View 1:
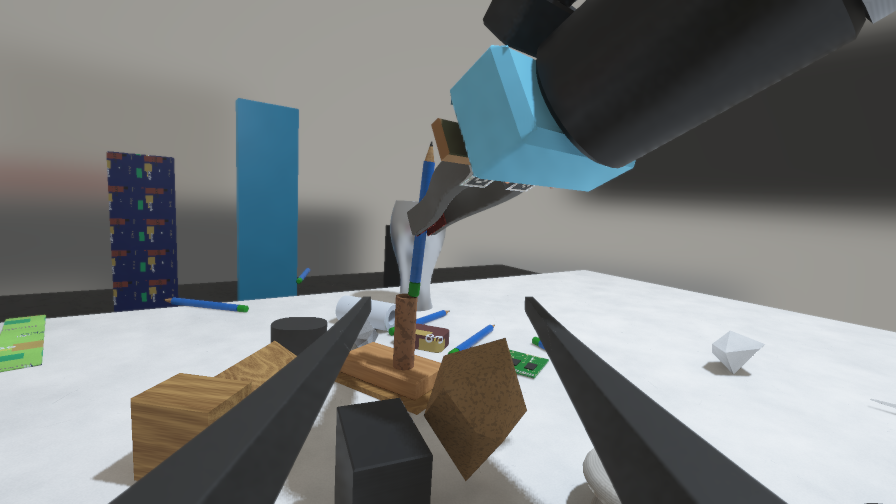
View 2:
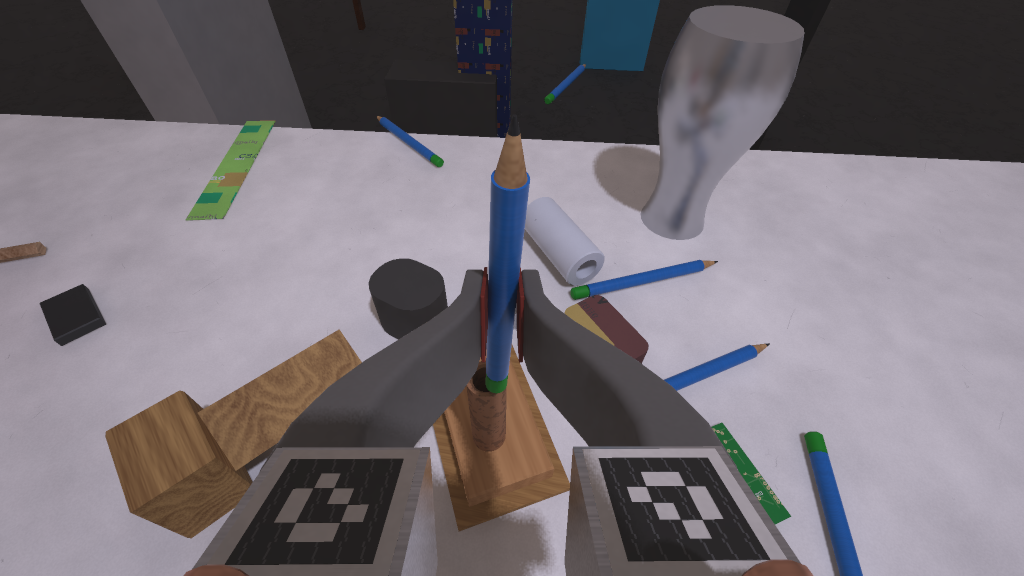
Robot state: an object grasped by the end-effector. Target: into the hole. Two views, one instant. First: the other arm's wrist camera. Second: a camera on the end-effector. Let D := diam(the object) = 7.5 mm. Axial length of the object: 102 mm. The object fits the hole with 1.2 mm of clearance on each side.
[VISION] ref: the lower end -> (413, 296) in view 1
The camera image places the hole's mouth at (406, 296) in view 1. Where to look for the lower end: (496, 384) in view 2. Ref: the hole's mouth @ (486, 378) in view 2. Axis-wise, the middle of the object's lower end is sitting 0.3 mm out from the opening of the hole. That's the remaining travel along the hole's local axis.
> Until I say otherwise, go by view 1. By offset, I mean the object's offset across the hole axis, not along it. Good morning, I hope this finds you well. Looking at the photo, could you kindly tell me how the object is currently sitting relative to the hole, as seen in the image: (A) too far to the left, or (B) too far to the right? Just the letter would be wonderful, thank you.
B
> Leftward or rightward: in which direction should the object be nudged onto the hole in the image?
Leftward
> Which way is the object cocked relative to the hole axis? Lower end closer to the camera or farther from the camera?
Farther
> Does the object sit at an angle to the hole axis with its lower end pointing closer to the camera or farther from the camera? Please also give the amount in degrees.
2 degrees farther
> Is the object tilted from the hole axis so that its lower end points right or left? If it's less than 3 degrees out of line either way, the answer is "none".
Left
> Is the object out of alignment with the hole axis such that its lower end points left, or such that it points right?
Left
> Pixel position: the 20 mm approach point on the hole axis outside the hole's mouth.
(408, 266)
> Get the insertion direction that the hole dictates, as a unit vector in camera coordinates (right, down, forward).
[-0.06, 0.99, 0.13]
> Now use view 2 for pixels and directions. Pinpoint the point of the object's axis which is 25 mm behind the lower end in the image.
(498, 348)
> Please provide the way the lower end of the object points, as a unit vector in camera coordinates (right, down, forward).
[-0.06, 0.62, 0.79]
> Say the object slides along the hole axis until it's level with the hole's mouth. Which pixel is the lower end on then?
(496, 384)
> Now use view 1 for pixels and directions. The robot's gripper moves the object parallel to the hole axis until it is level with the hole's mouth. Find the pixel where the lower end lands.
(413, 296)
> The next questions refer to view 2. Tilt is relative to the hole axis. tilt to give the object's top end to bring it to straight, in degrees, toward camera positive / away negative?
-4°
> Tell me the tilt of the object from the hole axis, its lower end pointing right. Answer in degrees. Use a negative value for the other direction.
-2
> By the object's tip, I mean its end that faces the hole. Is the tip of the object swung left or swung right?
It's swung left.
